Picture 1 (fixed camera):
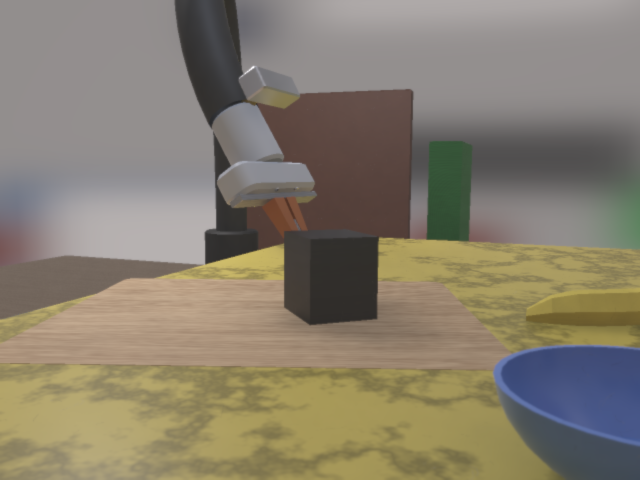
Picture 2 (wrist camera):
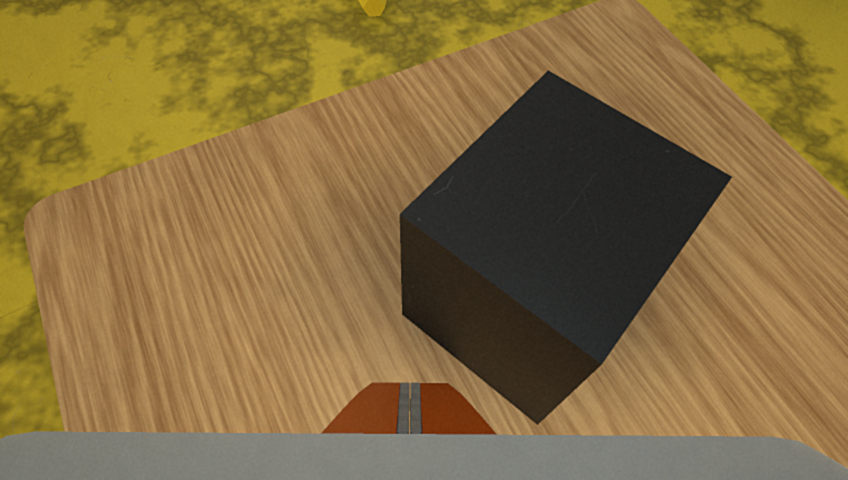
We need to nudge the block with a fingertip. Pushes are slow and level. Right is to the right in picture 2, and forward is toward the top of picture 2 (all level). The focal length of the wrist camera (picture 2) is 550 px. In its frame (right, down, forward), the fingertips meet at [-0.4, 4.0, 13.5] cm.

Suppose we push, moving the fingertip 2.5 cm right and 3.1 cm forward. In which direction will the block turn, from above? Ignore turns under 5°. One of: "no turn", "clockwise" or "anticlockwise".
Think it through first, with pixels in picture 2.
The push goes from [409, 404] to [503, 291].
In picture 2, it goes mostly up.
The center of mass is at [542, 255]. Projected to the push's height, it's at [551, 236].
The push's line passes through the center of mass.
Pushing up, through the center of mass, slides it with almost no turn.
Answer: no turn

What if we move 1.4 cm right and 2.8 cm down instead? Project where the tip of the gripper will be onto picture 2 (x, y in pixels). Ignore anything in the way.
[457, 426]
